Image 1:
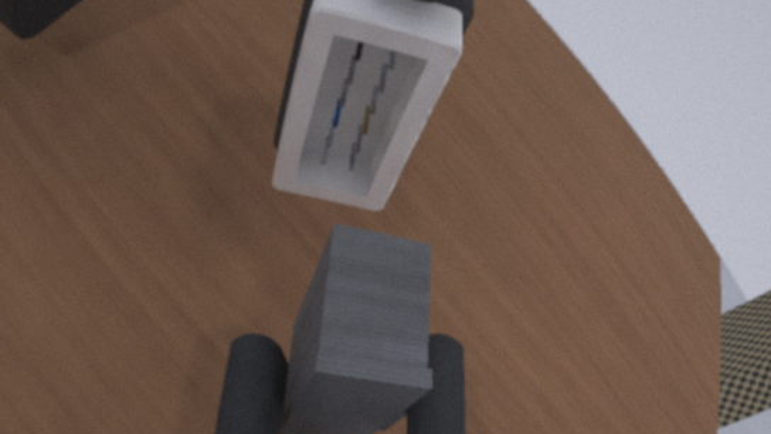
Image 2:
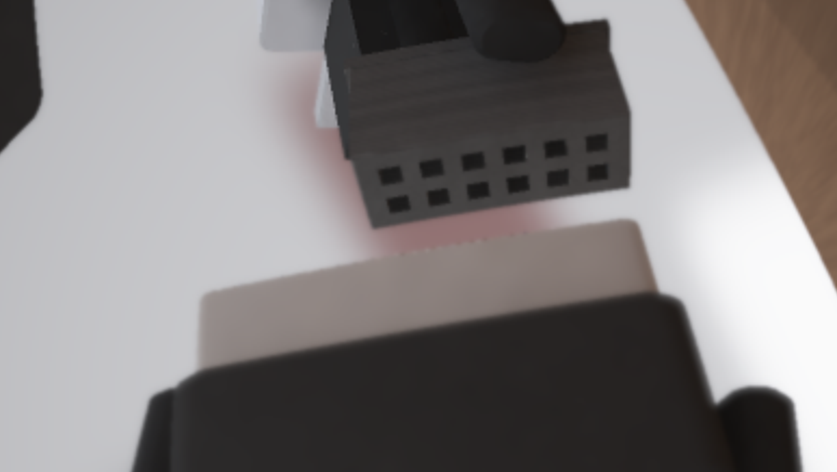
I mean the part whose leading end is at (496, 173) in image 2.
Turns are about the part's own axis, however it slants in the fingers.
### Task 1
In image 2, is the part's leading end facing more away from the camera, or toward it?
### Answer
toward

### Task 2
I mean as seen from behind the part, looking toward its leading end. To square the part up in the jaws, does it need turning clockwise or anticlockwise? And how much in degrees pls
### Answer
21° anticlockwise
